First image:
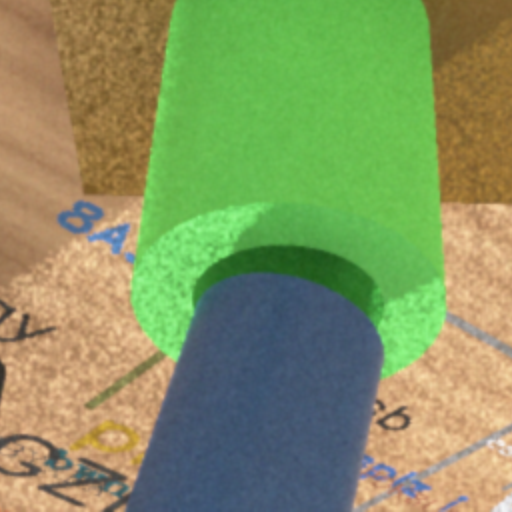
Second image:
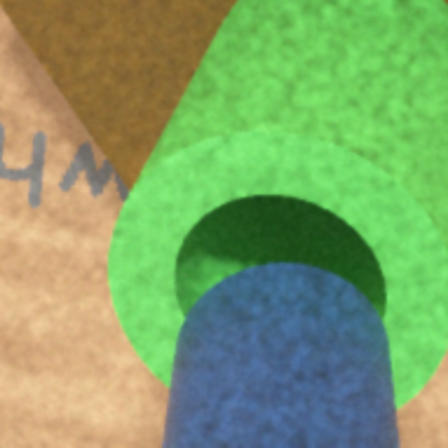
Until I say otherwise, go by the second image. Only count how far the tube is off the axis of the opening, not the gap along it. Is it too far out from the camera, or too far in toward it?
Too far out from the camera, 2.2 mm.

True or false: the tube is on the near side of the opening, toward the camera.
False

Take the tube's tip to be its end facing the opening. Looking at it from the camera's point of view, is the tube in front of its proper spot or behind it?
behind

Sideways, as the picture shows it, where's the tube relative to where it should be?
Too far right

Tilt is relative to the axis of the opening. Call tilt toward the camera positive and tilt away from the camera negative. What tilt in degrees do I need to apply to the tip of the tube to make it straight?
+6°

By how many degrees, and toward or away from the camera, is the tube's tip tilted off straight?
6 degrees, away from the camera.

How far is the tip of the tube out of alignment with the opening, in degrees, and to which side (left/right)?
9 degrees, left

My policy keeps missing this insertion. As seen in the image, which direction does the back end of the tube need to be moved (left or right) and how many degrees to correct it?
Left, 9 degrees

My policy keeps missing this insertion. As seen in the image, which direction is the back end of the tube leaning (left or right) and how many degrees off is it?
Right, 9 degrees
